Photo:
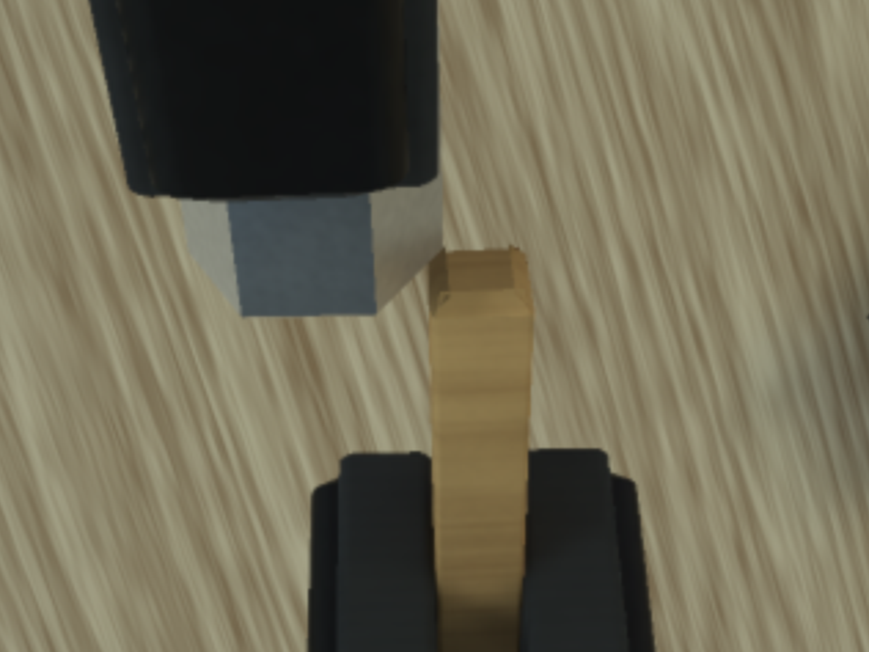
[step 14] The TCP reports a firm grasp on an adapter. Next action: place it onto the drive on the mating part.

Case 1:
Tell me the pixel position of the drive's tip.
(479, 269)
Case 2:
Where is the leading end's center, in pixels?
(316, 253)
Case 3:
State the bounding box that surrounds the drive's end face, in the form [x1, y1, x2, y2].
[435, 242, 525, 298]
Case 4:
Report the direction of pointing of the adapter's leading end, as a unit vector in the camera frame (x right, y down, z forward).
[0.02, 0.76, 0.65]
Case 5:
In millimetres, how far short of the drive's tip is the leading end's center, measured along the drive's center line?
1.7 mm
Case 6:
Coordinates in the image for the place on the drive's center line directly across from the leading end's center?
(480, 247)
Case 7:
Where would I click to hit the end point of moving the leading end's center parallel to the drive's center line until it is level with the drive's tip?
(318, 276)
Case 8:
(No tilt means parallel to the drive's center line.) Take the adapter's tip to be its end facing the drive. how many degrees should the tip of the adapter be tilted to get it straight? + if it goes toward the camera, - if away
-3.7°
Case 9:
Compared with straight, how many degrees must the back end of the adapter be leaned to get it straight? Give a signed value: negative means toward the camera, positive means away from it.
-3.7°
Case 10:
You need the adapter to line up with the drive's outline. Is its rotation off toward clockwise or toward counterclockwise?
It's off toward clockwise.
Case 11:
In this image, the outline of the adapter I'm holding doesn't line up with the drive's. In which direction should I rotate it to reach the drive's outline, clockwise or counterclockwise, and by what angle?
Counterclockwise, 2.5°.
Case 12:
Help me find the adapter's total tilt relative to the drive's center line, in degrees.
3.7
